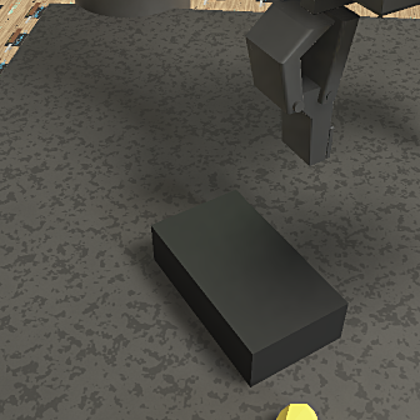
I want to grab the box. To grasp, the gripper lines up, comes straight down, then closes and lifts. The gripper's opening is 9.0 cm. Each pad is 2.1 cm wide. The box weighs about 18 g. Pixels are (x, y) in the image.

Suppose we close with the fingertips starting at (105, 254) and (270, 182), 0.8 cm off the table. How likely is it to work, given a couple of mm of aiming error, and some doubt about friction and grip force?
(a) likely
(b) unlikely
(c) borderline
c
